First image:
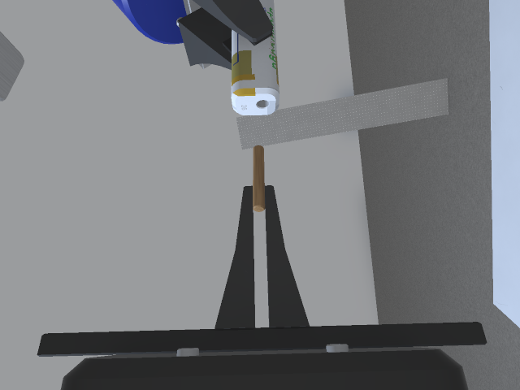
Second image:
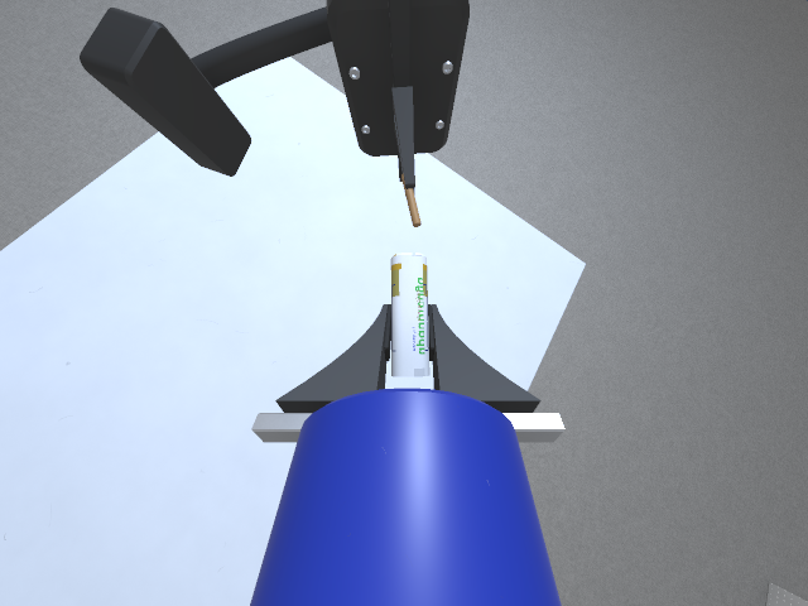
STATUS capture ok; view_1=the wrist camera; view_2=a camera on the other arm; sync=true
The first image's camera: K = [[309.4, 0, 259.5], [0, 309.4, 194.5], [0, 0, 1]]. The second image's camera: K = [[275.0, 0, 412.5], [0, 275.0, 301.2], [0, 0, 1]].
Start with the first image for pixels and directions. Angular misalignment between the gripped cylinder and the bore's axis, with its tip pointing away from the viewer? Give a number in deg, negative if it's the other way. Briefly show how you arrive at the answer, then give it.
If it were straight, the gripped cylinder would be seen about 60° from end-on
It's seen about 49° from end-on
Its rear end leans 60 - 49 = 11° toward the viewer, so its tip points away from the viewer
Final answer: 11
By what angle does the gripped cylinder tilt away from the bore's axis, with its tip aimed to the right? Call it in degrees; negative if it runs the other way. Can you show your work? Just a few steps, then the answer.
Tip at [258, 148]
20 mm back along its center line: [258, 190]
If it were straight, that would be at [259, 195]
The difference has a component of 0.8 px to the left
At about 2.74 px/mm, that's 0.8 / 2.74 = 0.3 mm
Its rear end leans asin(0.3 / 20) = 1° that way, so its tip points to the right
Final answer: 1
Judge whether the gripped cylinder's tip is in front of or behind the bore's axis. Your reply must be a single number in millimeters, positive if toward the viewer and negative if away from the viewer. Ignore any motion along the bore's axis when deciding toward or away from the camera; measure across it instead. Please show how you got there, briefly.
The first image: tip at [258, 148], bore at [262, 104]
The second image: tip at [417, 225], bore at [408, 260]
Let g be the gap along the axis, d the offset away from the first image's camera, and s the offset to the right in the first image
s ≈ -2.3 mm
In the first image it looks 16.4 mm out along the axis: 0.8 g + 0.6 d + 0.01 s = 16.4
In the second image it looks 4.7 mm across the axis (right is positive): 1.0 d - 0.01 s = 4.7
Solving: g = 17.0 mm, d = 4.7 mm
Final answer: -4.7
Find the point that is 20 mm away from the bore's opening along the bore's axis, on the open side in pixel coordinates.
[264, 148]
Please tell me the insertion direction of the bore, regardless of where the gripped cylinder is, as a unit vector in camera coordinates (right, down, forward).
[-0.03, -0.93, 0.36]
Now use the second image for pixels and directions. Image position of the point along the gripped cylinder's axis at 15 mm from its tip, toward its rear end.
[410, 198]
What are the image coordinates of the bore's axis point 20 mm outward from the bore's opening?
[407, 222]
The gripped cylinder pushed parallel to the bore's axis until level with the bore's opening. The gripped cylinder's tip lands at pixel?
[417, 258]
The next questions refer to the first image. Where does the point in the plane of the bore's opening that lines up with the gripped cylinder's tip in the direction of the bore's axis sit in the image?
[257, 111]
